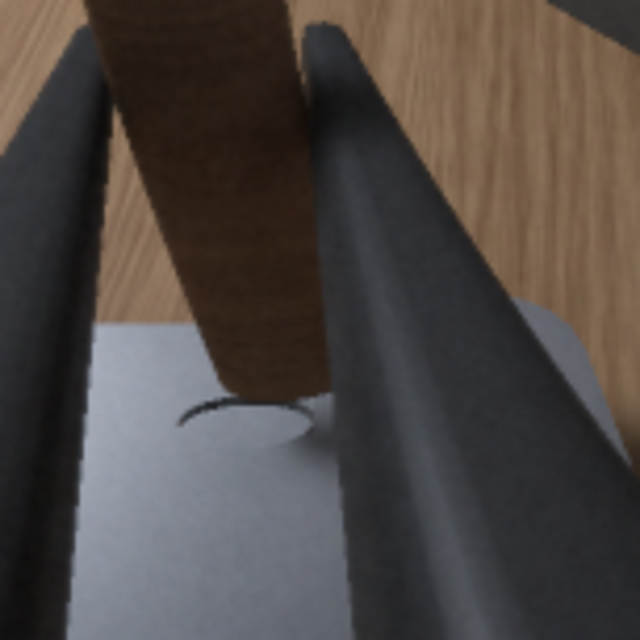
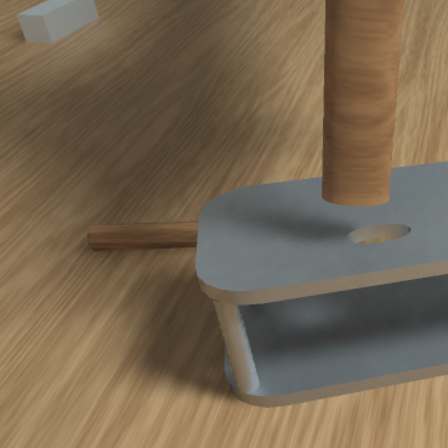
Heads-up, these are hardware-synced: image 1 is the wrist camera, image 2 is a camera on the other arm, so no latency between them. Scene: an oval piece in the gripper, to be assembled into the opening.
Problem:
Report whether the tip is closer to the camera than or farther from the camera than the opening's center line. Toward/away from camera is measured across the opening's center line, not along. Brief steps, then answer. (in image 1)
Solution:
Image 1: tip at [288, 375], opening at [246, 422]
Image 2: tip at [355, 197], opening at [378, 233]
Let g be the gap along the axis, d the offset away from image 1's camera, and s the offset to the right in image 1
s ≈ 3.9 mm
In image 1 it looks 6.3 mm out along the axis: 0.36 g + 0.93 d - 0.03 s = 6.3
In image 2 it looks 8.4 mm out along the axis: 0.86 g - 0.51 d + 0.04 s = 8.4
Solving: g = 11.1 mm, d = 2.6 mm
Answer: farther
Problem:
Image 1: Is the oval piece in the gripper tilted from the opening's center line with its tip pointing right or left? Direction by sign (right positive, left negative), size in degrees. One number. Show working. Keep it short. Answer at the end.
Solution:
Tip at [288, 375]
50 mm back along its center line: [220, 141]
If it were straight, that would be at [316, 152]
The difference has a component of 96.9 px left
At about 12.46 px/mm, that's 96.9 / 12.46 = 7.8 mm
Its upper end leans asin(7.8 / 50) = 9° that way, so its tip points right
Answer: 9
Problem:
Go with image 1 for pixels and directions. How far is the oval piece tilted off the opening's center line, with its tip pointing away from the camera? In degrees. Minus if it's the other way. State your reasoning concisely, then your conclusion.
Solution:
If it were straight, the oval piece would be seen about 24° from end-on
It's seen about 26° from end-on
Its upper end leans 26 - 24 = 2° farther from the camera, so its tip points closer to the camera
Answer: -2
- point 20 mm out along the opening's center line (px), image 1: [251, 363]
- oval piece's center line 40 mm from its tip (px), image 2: [364, 16]
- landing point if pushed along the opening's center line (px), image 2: [361, 240]
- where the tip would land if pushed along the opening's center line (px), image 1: [283, 406]
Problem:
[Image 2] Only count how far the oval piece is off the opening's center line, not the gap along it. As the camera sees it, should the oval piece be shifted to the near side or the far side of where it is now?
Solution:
the far side
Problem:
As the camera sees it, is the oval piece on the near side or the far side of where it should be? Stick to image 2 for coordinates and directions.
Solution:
the near side
